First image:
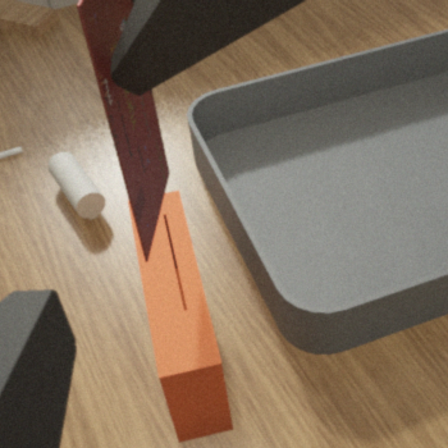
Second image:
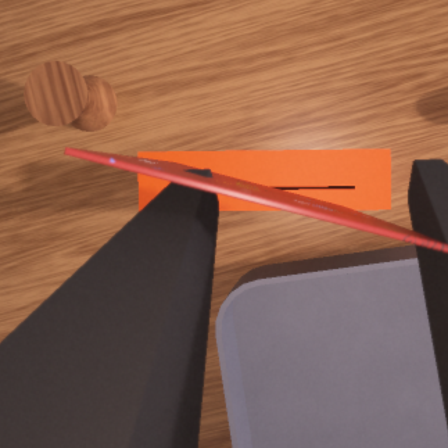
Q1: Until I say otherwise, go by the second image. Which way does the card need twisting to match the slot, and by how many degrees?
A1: Counterclockwise, 15°
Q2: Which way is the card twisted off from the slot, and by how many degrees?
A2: Clockwise, 15°
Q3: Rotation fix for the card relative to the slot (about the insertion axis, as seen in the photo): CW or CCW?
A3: CCW
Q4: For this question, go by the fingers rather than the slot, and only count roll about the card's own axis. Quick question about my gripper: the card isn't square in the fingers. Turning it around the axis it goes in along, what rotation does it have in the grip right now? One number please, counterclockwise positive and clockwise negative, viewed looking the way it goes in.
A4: -17°
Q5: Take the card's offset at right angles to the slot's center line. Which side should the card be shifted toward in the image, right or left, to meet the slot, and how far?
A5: Right, 4.9 mm
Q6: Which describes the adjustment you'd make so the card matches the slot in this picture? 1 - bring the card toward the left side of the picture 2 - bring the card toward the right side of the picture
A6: 2
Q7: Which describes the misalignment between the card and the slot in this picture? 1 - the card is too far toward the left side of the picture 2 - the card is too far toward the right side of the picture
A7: 1
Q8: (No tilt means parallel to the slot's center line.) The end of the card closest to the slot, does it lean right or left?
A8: It leans left.
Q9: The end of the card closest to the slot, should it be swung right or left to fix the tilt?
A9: It should be swung right.
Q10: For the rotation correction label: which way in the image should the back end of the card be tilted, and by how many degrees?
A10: Left, 8°
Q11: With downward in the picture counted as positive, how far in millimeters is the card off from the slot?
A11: -2.0 mm
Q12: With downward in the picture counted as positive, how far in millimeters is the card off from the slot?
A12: -2.0 mm
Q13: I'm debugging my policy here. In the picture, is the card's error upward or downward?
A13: Upward
